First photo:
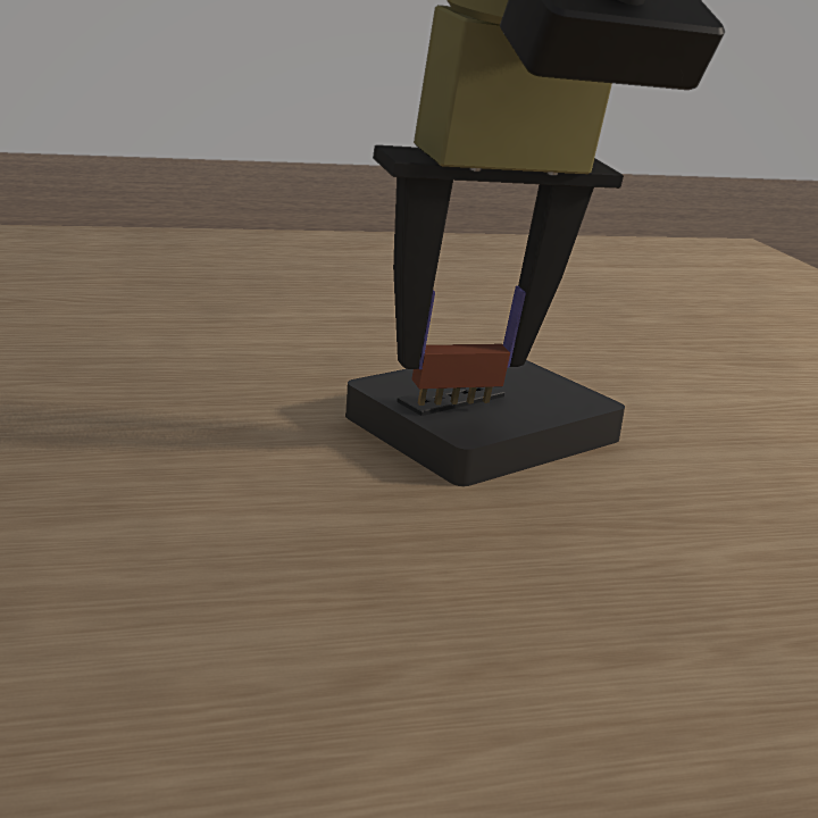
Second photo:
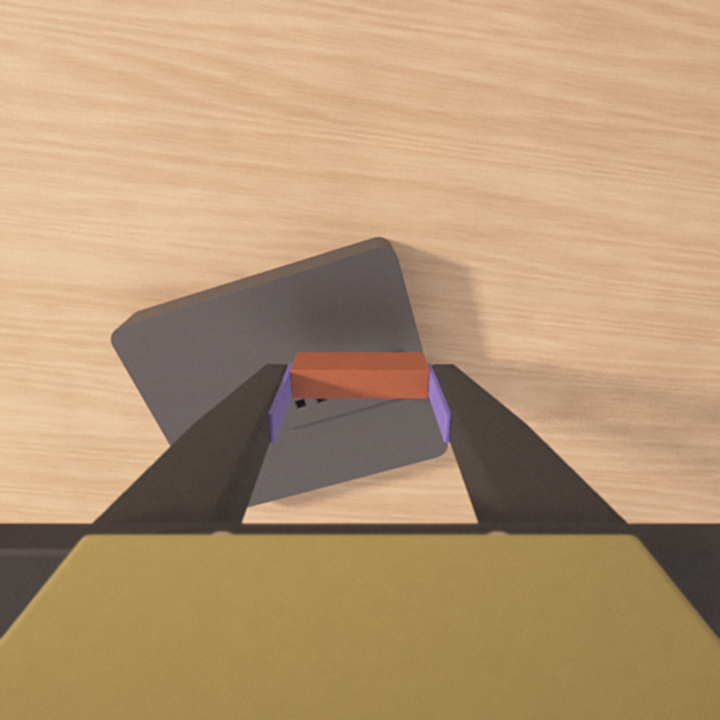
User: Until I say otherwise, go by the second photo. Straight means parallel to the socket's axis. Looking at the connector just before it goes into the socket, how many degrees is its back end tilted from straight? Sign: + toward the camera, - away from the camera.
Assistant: +6.3°

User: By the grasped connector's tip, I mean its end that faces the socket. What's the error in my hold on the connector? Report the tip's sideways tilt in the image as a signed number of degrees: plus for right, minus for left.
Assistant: 2.0°

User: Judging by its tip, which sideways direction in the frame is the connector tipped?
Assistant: Right

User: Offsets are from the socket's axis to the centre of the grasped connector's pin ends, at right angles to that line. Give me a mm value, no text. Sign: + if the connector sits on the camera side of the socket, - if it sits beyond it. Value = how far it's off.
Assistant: 16

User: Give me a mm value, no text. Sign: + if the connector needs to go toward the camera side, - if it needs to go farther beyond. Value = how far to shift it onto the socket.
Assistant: -16

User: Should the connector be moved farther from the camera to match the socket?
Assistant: Yes

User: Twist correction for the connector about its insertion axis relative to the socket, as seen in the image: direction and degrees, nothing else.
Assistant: counterclockwise 16.8°

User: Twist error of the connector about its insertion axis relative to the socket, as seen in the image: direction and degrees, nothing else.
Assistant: clockwise 16.8°

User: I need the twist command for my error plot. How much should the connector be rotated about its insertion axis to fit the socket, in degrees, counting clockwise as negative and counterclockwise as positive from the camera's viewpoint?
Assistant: 16.8°

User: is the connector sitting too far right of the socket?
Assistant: yes

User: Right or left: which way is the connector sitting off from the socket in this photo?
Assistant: right
